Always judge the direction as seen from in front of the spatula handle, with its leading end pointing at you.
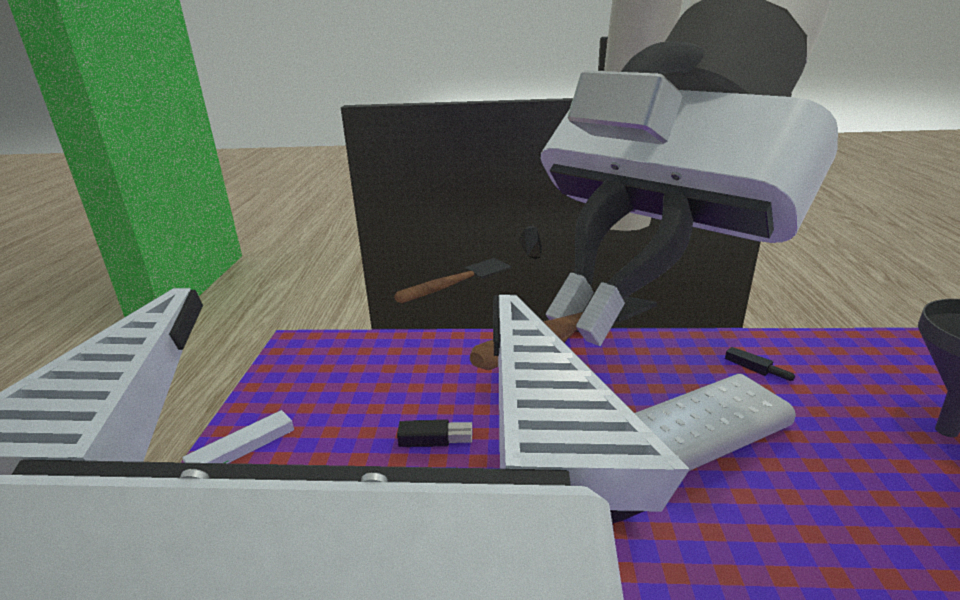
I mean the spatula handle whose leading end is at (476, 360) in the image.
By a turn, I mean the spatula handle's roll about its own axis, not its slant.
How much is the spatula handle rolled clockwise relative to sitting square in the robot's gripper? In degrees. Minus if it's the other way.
-8
